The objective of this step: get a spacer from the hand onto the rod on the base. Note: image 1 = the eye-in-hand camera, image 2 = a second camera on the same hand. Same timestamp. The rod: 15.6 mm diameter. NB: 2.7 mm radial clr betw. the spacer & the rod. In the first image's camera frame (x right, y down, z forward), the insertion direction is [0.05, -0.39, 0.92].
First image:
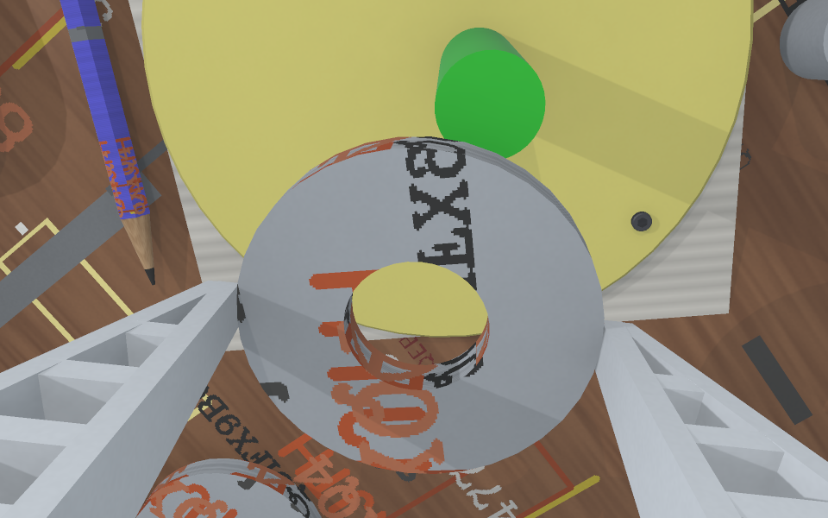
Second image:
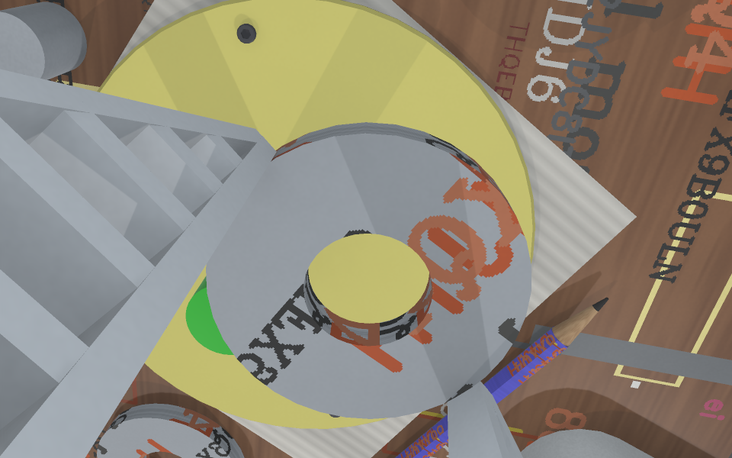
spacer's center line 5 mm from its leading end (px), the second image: (368, 286)
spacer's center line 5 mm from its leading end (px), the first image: (417, 322)

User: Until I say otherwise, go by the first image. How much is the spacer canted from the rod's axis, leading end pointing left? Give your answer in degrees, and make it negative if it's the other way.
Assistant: -2

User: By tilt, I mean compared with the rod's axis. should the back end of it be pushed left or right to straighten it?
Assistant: right
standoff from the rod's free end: 4.8 mm
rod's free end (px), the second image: (225, 320)
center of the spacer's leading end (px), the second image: (368, 272)
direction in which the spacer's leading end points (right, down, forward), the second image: [0.02, -0.41, 0.91]
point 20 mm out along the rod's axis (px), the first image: (498, 138)
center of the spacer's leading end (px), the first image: (419, 306)

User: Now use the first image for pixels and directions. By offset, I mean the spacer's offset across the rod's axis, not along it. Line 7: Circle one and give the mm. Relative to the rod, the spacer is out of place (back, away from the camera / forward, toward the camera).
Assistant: Back, away from the camera, 29.1 mm

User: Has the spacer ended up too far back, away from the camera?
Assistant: Yes
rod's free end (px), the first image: (489, 107)
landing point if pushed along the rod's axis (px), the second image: (369, 259)
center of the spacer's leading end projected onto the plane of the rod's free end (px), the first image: (421, 292)

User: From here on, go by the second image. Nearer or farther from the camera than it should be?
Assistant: nearer
